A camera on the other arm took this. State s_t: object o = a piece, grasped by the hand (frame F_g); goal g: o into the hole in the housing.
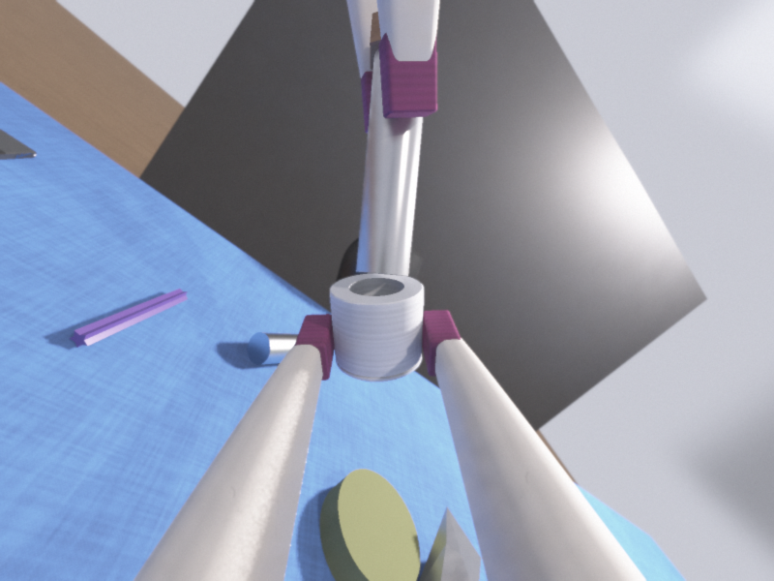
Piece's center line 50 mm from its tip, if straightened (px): (378, 106)
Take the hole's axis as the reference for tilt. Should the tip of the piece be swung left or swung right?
It should be swung right.
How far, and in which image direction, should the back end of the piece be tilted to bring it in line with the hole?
6° to the left
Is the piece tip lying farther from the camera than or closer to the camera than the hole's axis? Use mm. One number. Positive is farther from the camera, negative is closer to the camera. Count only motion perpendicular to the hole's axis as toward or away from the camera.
0.5
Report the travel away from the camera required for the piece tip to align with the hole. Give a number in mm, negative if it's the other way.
-0.5
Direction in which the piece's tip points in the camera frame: [-0.09, 1.00, 0.04]
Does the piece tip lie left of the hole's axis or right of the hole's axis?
Right
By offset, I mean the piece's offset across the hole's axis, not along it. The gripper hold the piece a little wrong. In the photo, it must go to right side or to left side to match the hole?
Left side
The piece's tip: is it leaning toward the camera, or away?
toward
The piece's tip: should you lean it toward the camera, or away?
away
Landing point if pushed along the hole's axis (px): (382, 285)
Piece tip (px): (382, 273)
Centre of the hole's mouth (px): (376, 286)
